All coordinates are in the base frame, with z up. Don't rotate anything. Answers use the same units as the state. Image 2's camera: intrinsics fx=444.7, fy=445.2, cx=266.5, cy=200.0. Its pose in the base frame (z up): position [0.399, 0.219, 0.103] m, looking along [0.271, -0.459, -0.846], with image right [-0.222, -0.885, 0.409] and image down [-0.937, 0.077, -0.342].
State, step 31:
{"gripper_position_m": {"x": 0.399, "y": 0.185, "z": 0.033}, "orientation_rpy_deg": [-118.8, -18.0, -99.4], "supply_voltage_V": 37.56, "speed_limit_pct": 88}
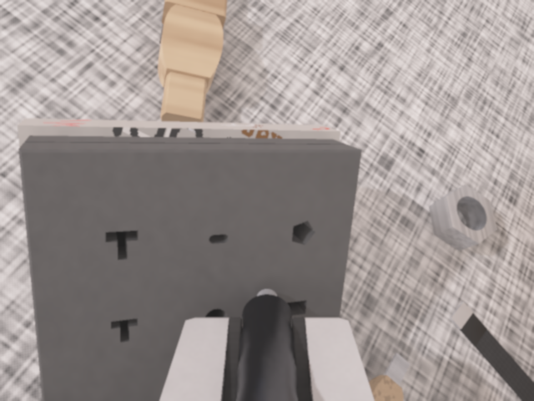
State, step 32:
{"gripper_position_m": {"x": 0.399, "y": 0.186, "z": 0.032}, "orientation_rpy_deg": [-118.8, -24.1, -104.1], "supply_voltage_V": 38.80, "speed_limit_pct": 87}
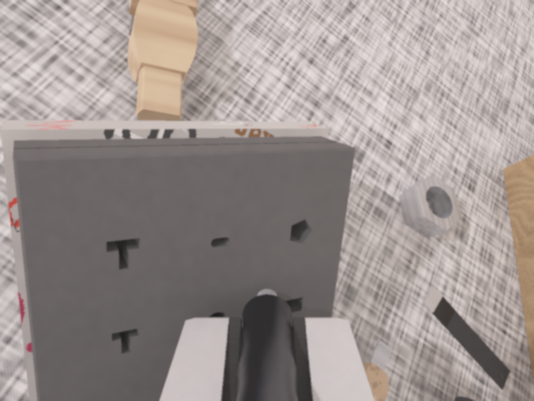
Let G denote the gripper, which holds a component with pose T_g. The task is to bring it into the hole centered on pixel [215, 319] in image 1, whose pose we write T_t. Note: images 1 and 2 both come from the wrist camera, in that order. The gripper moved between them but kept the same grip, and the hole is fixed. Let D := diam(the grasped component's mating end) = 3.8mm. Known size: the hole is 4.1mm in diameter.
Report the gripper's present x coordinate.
0.399
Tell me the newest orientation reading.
[-118.8, -24.1, -104.1]
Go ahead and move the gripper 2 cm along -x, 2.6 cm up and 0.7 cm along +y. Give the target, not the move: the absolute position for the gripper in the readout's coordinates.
{"x": 0.379, "y": 0.193, "z": 0.058}
